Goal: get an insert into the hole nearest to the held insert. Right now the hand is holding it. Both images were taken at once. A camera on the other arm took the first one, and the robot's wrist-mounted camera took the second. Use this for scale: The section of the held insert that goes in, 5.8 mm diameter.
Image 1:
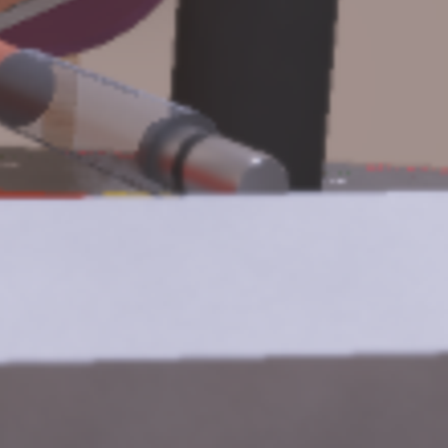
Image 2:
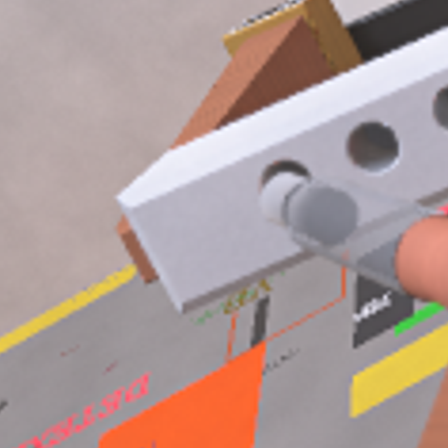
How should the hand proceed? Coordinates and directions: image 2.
Tilt the insert's tail end 34° left and 5° toward the bottom of the picture, pivoting on its tip. Move the insert 2 mm left and 2 mm toward the bottom of the picture. Then slide it straight in.
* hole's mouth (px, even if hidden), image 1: (307, 261)
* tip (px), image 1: (262, 191)
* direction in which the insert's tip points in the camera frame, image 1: [0.59, 0.22, -0.78]
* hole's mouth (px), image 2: (287, 185)
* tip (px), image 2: (284, 198)
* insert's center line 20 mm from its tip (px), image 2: (357, 227)
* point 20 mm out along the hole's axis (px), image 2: (243, 240)
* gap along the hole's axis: 10 mm
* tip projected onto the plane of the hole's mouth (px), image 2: (304, 173)
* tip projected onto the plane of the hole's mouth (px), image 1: (274, 256)
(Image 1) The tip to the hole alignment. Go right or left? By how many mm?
2 mm right
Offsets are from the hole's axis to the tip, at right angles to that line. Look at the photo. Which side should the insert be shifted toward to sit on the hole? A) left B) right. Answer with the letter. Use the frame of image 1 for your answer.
B
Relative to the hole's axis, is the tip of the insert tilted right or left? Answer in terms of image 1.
right
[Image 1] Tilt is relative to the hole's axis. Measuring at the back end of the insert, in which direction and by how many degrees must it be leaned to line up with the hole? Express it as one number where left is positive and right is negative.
-35°
